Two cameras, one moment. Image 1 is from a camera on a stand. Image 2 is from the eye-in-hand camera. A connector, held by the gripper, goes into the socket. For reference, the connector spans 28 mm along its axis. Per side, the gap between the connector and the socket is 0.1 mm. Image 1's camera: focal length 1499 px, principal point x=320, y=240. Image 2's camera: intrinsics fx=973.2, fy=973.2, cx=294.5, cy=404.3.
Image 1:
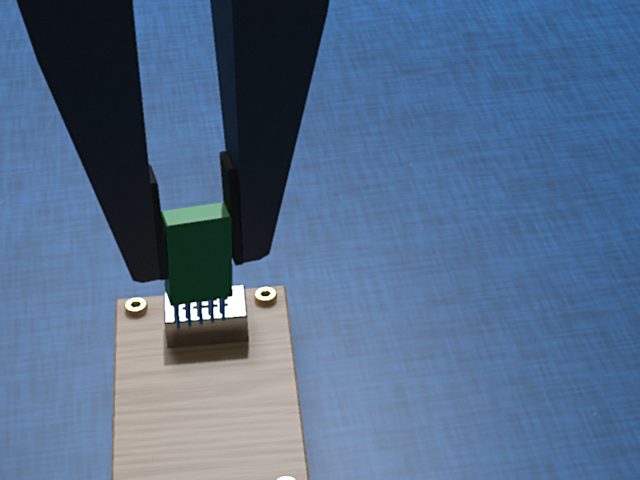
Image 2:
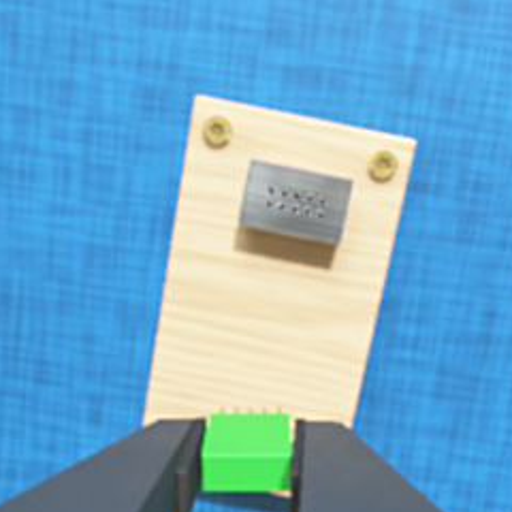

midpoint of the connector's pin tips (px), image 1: x=199, y=319
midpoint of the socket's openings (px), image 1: x=205, y=303
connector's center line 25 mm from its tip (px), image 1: x=196, y=226
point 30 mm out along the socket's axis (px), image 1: x=195, y=204
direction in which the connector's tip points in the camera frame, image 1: [-0.02, 0.81, 0.58]
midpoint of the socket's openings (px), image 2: x=295, y=202
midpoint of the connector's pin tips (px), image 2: x=250, y=416
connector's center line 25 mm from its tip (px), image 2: x=247, y=465
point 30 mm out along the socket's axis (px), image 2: x=291, y=220
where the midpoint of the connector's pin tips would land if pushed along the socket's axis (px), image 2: x=258, y=380
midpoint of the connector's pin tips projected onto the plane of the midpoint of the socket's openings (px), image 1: x=208, y=402
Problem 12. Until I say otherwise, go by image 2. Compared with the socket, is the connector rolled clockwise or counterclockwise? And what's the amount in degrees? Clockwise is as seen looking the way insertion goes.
counterclockwise, 11°
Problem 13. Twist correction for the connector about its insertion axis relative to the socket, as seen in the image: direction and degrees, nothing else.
clockwise 11°
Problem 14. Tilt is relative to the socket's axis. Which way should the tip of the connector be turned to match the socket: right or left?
Right
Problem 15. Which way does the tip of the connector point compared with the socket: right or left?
Left
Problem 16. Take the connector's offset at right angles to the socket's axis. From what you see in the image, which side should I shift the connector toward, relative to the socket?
The right
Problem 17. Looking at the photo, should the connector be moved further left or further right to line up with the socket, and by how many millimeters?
Further right, 8 mm
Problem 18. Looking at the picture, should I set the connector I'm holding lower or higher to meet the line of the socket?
higher
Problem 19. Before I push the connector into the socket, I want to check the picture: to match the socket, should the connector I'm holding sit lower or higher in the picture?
higher
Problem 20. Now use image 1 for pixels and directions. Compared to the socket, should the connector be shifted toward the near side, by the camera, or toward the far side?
Toward the far side, 36 mm.
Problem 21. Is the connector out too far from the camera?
No
